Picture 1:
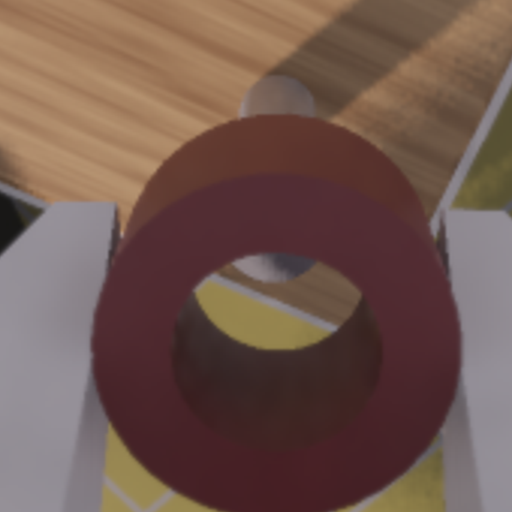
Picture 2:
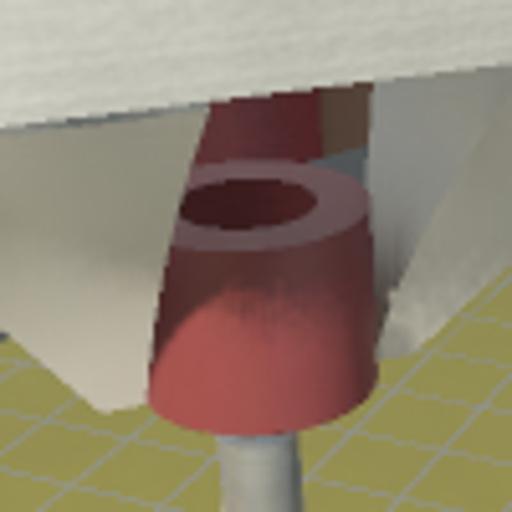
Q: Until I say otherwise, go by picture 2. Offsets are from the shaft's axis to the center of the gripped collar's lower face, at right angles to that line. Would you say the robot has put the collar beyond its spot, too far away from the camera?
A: No

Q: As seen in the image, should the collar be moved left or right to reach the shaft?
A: Left

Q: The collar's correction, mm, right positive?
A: -0.7 mm
